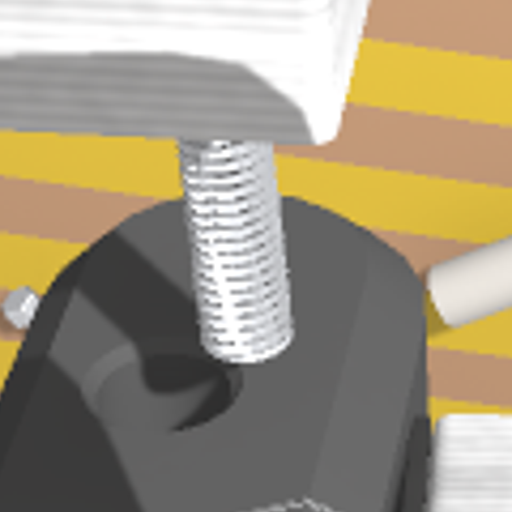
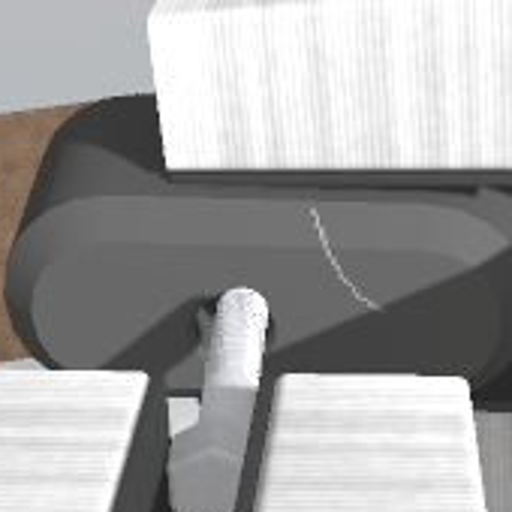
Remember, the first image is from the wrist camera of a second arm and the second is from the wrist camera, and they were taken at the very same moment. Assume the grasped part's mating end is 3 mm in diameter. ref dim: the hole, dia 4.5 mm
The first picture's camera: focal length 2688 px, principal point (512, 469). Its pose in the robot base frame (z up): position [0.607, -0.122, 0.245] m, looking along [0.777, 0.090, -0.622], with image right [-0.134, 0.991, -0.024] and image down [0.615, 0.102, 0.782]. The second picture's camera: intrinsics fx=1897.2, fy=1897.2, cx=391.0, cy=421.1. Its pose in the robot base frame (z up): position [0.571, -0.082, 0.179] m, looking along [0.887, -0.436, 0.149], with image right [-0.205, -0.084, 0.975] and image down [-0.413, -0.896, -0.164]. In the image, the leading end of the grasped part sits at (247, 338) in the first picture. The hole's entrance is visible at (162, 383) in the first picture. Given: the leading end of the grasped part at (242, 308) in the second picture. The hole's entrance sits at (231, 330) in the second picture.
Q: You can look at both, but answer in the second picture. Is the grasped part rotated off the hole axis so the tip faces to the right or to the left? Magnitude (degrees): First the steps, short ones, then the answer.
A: Tip at (242, 308)
10 mm back along its center line: (227, 409)
If it were straight, that would be at (230, 404)
The difference has a component of 2.4 px to the left
At about 18.79 px/mm, that's 2.4 / 18.79 = 0.1 mm
Its tail end leans asin(0.1 / 10) = 1° that way, so its tip points to the right
So: right, 1 degree
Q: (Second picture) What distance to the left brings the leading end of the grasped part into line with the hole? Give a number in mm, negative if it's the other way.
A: +0.5
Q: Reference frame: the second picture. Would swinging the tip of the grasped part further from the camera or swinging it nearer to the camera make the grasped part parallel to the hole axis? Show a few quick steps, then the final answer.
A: Tip at (242, 308)
10 mm back along its center line: (227, 409)
If it were straight, that would be at (230, 404)
The difference has a component of 4.7 px further from the camera
At about 15.47 px/mm, that's 4.7 / 15.47 = 0.3 mm
Its tail end leans asin(0.3 / 10) = 2° that way, so its tip points nearer to the camera
So: further
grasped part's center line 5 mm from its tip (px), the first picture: (232, 207)
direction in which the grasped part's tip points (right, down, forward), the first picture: [0.04, 0.79, 0.61]
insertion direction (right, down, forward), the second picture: [0.00, -0.56, 0.83]
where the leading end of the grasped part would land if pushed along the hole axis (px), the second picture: (246, 284)
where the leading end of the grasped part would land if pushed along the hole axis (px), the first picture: (253, 406)
